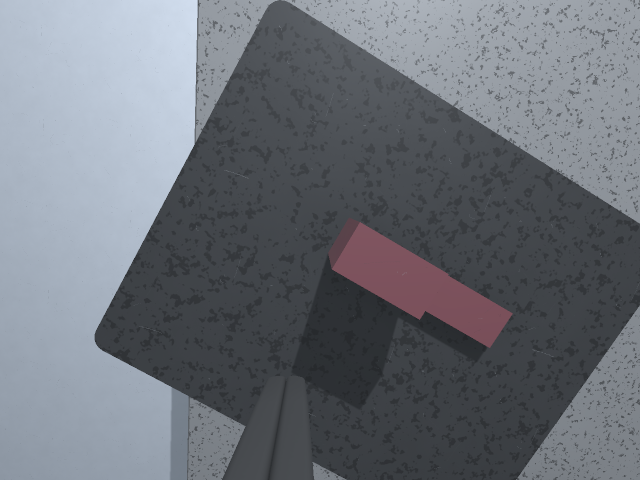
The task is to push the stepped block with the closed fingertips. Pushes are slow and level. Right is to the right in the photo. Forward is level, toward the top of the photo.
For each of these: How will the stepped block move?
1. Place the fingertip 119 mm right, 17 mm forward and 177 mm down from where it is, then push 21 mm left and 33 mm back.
It slides, and turns clockwise by about 20° (seen from above).
